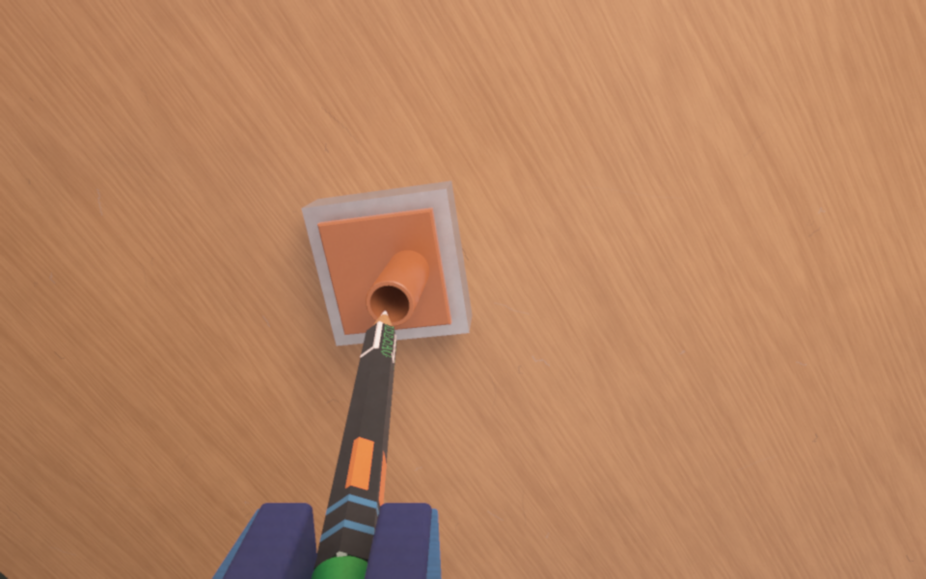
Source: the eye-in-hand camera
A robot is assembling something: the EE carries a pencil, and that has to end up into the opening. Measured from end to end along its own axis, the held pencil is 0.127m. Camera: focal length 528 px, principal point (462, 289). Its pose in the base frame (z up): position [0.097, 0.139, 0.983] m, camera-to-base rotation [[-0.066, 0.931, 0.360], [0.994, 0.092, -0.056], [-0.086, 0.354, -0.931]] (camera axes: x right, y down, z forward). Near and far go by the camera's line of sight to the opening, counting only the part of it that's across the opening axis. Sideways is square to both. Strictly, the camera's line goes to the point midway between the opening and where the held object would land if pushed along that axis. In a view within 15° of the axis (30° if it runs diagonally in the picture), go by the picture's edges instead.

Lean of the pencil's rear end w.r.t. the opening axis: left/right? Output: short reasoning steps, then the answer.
Leading end at (385, 312)
50 mm back along its center line: (374, 380)
If it were straight, that would be at (345, 383)
The difference has a component of 24.5 px right
At about 3.59 px/mm, that's 24.5 / 3.59 = 6.8 mm
Its rear end leans asin(6.8 / 50) = 8° that way, so its leading end points left
=> right
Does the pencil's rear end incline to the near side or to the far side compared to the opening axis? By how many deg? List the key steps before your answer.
Leading end at (385, 312)
50 mm back along its center line: (374, 380)
If it were straight, that would be at (345, 383)
The difference has a component of 14.7 px to the near side
At about 3.04 px/mm, that's 14.7 / 3.04 = 4.8 mm
Its rear end leans asin(4.8 / 50) = 6° that way, so its leading end points to the far side
=> near side, 6°
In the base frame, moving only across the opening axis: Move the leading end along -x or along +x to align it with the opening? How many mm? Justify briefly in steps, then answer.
Move right ≈ 0.0 mm, along [0.44, 0.90, 0.00]
Move to the far side ≈ 1.0 mm, along [0.90, -0.44, 0.00]
x: 0.0 × 0.44 + 1.0 × 0.9 = 0.9 mm
=> +x, 0.9 mm
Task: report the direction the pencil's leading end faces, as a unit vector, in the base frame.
[0.03, -0.16, -0.99]
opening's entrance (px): (389, 304)
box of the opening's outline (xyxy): [369, 285, 409, 322]
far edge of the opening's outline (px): (380, 319)
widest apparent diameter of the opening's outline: 40 px
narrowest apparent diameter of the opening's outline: 36 px
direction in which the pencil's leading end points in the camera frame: [-0.08, -0.34, 0.94]
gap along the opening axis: 10.1 mm
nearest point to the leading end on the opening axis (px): (383, 314)
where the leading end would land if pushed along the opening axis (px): (390, 302)
